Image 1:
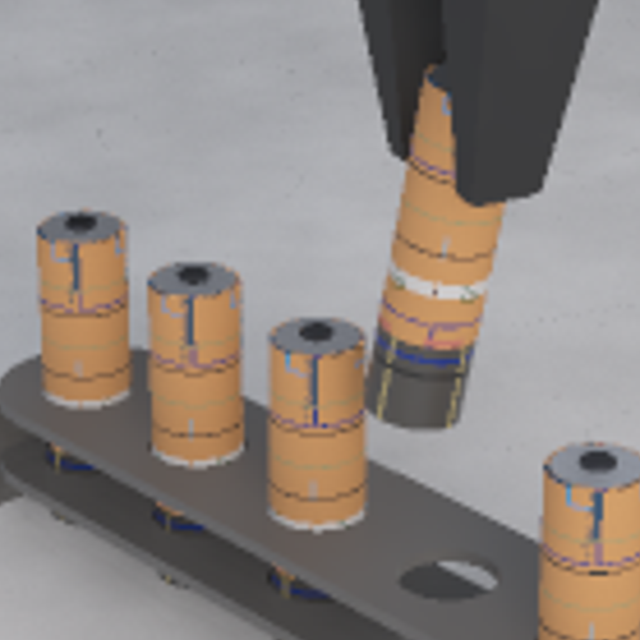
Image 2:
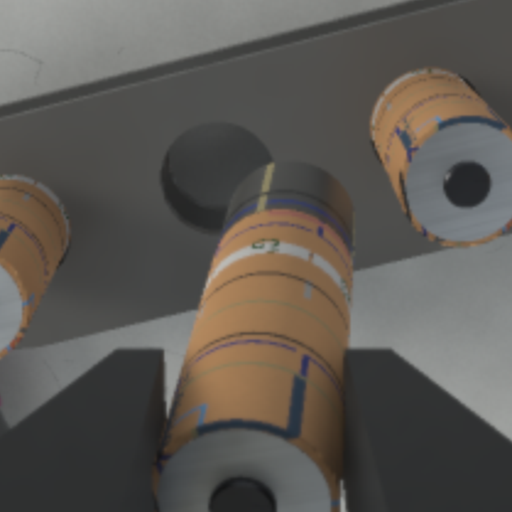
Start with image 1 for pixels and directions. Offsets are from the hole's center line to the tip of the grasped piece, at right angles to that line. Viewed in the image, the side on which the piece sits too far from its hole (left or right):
Left
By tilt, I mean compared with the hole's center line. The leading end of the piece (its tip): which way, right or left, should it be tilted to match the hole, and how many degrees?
Right, 9°
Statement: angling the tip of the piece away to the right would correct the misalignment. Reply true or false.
true
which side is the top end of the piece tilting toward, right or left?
right
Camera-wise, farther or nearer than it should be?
Farther
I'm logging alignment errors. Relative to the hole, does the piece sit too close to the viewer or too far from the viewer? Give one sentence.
It sits too far from the viewer.
